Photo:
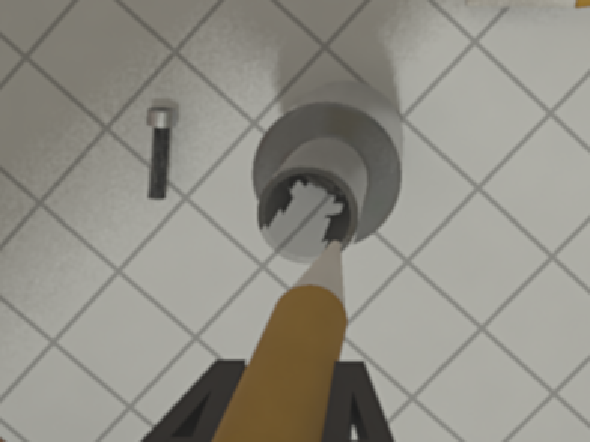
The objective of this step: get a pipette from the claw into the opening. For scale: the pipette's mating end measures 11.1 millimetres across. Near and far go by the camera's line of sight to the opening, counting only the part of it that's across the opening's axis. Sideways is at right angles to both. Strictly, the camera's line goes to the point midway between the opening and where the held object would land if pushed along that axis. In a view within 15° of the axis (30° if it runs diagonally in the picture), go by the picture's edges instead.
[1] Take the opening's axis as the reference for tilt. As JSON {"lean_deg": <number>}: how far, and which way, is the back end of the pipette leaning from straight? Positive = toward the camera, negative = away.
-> {"lean_deg": -3}
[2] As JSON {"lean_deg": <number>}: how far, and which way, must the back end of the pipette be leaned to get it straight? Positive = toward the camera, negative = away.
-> {"lean_deg": 3}
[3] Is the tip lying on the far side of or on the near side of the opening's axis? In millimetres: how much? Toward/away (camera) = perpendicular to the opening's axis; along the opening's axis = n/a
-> 1.8 mm to the far side
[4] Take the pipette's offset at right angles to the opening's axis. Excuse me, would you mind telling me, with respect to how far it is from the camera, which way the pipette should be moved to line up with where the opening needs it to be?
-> Nearer the camera
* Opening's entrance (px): (307, 215)
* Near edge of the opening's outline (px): (323, 176)
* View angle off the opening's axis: 17°
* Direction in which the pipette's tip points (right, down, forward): [0.02, -0.17, 0.99]
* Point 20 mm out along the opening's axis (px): (293, 243)
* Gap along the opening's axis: 6.8 mm
